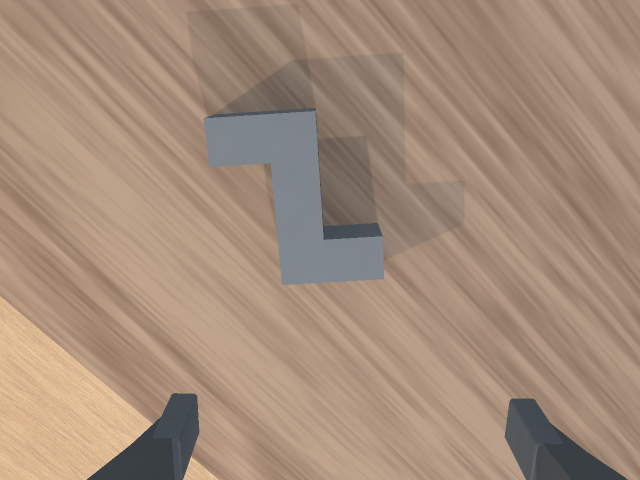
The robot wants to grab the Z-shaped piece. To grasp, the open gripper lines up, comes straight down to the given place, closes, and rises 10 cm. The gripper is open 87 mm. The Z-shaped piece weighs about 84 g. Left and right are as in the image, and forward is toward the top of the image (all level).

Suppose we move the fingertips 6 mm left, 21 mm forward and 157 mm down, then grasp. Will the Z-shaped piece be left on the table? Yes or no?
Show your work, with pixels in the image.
Open fingertips: [247, 209] and [406, 211]
Their height above the table: 6 mm
Way in: clear.
The fingers overlap it by 20 mm from their tips.
Width at the pads: 24 mm
Once gripped, the pads press on it about 5° from head-on.
Weight: about 84 g
Center of mass: [298, 196], 9 mm horizontally from the middle of where it's gripped
The pads can hold that.
Answer: No
